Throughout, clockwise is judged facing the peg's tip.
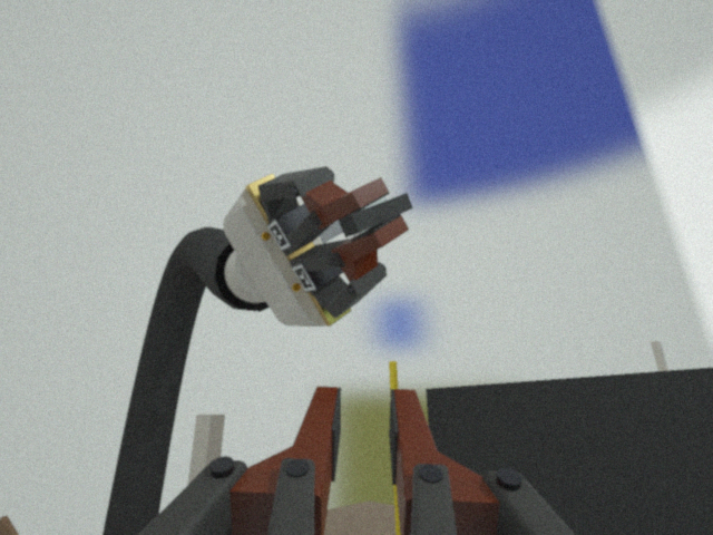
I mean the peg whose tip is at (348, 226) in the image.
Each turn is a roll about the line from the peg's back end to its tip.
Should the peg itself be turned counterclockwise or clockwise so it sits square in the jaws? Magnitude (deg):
counterclockwise, 4°
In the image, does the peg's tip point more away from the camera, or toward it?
toward
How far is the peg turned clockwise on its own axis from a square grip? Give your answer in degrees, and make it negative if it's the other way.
4
